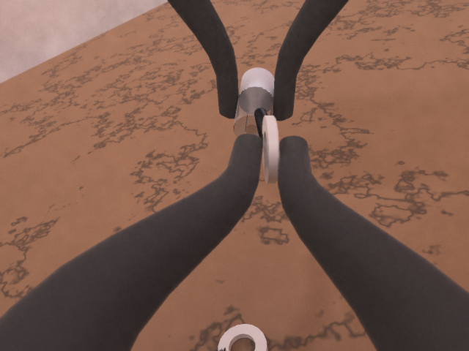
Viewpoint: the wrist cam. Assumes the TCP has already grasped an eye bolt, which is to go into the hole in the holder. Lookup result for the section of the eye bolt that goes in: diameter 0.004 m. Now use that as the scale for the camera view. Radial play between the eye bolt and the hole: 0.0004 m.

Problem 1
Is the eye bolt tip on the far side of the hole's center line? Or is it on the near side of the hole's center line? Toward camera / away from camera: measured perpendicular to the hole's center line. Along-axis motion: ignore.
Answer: near side
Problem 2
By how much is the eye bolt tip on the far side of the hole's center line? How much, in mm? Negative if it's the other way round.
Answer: -9.0
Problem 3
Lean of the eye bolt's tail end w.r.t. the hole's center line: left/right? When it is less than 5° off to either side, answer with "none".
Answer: right
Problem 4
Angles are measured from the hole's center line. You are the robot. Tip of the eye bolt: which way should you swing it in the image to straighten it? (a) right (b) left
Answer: a
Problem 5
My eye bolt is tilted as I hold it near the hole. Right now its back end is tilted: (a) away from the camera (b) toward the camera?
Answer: b
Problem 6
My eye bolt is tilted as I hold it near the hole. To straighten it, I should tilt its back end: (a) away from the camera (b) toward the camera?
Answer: a
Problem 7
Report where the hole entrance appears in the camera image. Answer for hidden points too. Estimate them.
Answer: (252, 130)
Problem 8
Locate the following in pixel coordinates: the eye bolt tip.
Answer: (260, 113)
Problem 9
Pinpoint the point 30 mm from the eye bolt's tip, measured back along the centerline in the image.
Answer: (271, 155)
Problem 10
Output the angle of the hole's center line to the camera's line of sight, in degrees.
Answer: 41°
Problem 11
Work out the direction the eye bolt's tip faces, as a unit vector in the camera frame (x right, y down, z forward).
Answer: [-0.03, -0.48, 0.88]
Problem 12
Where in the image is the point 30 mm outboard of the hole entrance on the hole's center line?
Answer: (243, 200)
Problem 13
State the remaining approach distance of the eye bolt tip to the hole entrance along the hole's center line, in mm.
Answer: 2.1 mm
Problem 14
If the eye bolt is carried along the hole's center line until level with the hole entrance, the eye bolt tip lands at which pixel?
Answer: (260, 109)
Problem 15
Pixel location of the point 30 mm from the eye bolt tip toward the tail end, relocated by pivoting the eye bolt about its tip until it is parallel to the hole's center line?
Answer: (252, 186)
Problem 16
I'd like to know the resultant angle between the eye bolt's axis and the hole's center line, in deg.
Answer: 20°
